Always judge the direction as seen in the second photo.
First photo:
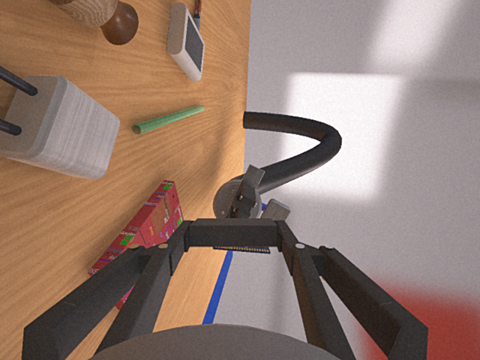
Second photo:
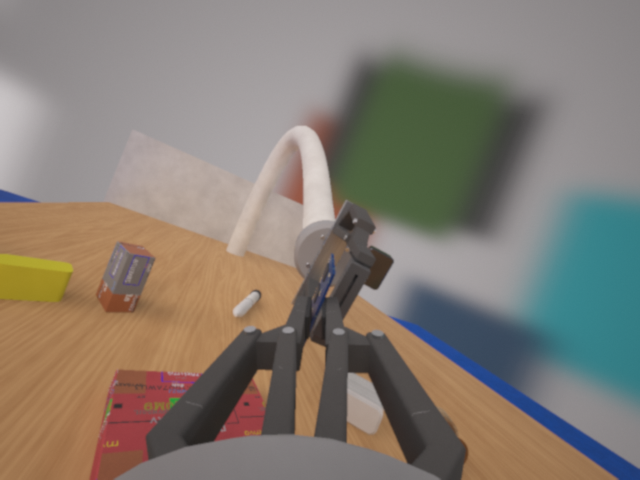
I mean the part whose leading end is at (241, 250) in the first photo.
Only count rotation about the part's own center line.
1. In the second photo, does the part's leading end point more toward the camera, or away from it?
away
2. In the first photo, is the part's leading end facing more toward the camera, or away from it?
toward
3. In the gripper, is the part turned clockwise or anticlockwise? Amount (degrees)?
clockwise, 21 degrees
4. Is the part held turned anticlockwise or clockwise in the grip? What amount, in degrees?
clockwise, 21 degrees
